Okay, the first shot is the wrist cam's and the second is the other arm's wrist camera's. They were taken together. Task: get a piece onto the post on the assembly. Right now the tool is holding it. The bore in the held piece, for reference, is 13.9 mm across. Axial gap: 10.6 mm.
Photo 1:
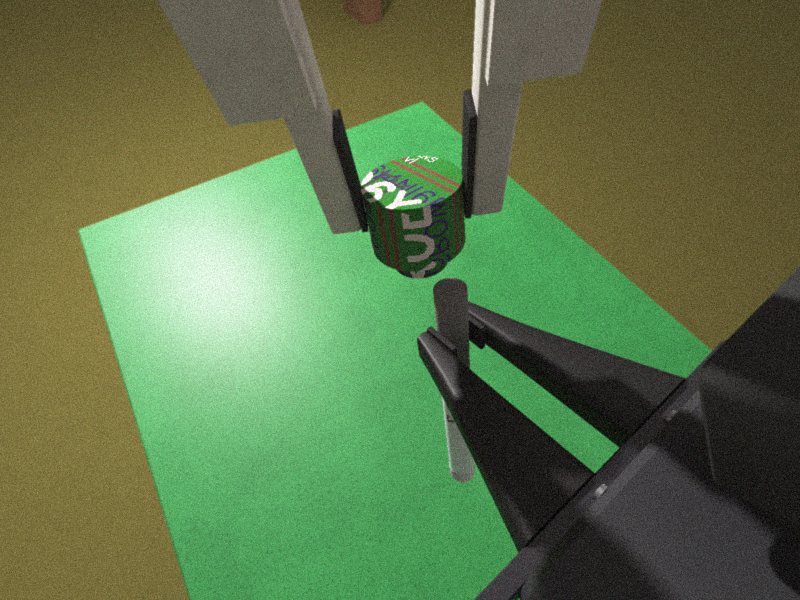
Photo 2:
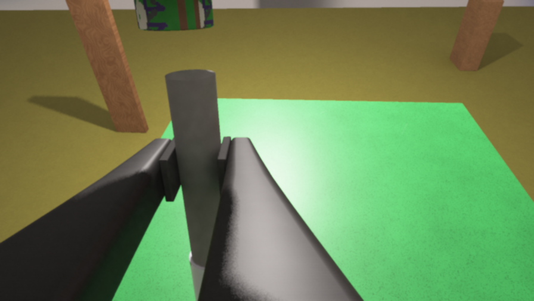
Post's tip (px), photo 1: [450, 289]
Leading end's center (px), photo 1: [421, 260]
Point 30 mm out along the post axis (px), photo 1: [445, 222]
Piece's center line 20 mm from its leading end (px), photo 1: [415, 214]
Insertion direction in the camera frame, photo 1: [0.13, 0.71, 0.70]
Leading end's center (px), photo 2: [177, 27]
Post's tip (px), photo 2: [190, 74]
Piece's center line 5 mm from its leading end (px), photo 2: [174, 7]
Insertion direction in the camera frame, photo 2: [0.01, 0.90, 0.43]
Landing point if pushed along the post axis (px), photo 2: [182, 67]
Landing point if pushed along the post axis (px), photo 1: [423, 282]
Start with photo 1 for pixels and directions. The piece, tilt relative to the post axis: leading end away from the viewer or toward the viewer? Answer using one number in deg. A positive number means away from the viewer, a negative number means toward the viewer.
0
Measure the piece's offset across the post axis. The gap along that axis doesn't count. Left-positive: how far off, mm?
9.6 mm
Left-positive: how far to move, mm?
-9.6 mm
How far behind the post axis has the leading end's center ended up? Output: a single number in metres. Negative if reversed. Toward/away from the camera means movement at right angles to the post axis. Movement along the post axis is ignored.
0.0053
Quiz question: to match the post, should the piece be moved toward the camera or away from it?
Toward it
